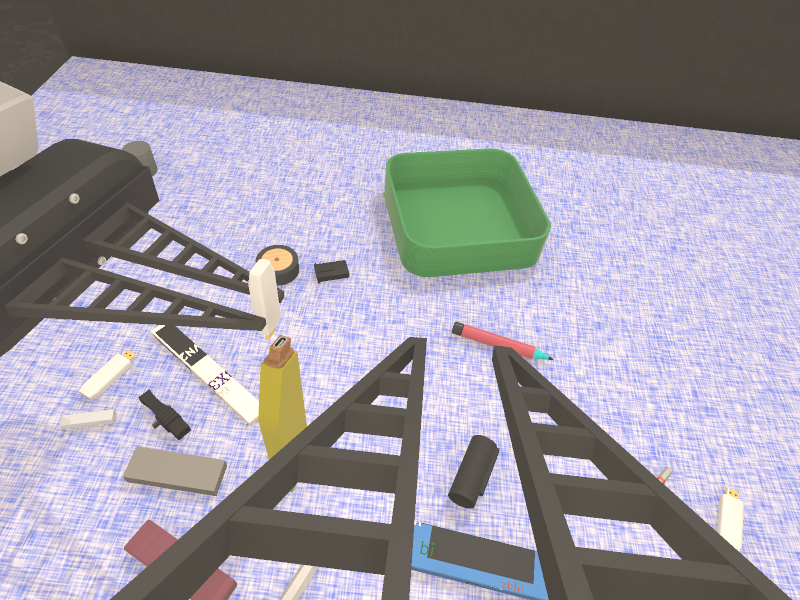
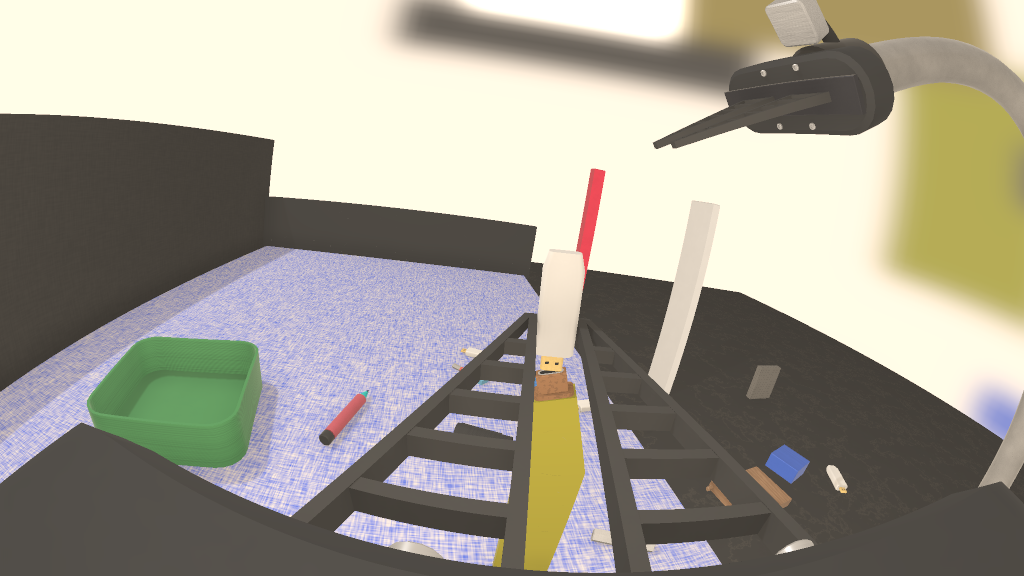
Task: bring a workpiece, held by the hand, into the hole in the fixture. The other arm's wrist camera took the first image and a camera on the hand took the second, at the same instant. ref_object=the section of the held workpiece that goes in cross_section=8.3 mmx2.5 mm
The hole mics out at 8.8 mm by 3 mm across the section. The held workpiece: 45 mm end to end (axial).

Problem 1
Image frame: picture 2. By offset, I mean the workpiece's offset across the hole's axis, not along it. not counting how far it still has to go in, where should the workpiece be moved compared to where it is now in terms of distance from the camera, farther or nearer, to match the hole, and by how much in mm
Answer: farther, 5.3 mm
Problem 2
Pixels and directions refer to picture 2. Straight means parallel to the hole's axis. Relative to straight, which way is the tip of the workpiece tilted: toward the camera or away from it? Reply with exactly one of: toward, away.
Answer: away
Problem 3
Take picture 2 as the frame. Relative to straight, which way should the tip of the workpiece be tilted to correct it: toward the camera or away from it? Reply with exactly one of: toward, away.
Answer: toward
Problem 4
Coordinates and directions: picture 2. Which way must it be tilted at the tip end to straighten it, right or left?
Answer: right
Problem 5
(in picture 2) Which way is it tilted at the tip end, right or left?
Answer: left
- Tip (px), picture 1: (270, 334)
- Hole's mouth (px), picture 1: (280, 342)
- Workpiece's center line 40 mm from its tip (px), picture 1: (261, 275)
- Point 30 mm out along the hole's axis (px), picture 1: (283, 291)
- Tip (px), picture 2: (550, 369)
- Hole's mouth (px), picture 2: (550, 371)
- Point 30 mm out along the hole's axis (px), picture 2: (539, 298)
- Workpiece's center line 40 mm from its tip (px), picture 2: (564, 264)
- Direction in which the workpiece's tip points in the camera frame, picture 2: [-0.08, 0.96, 0.28]
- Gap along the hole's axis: 3.4 mm
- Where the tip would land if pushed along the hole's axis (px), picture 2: (551, 377)
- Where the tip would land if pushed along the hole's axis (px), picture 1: (270, 339)
